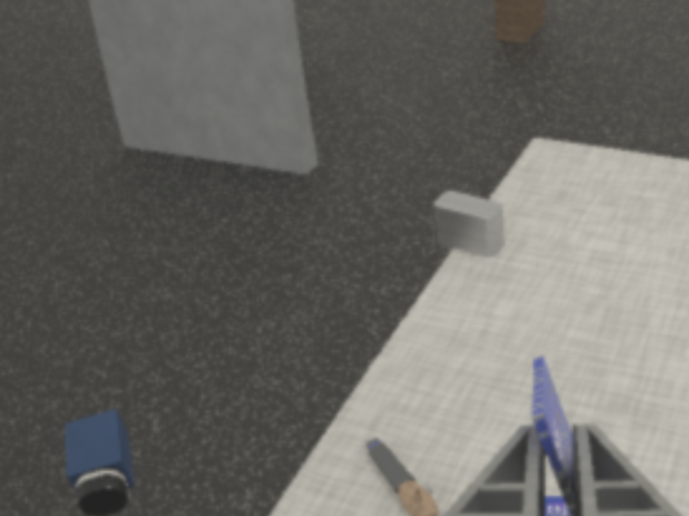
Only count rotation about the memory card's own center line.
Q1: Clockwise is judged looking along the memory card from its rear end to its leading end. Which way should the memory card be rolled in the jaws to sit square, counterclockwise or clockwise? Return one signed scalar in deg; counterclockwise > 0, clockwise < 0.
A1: -18
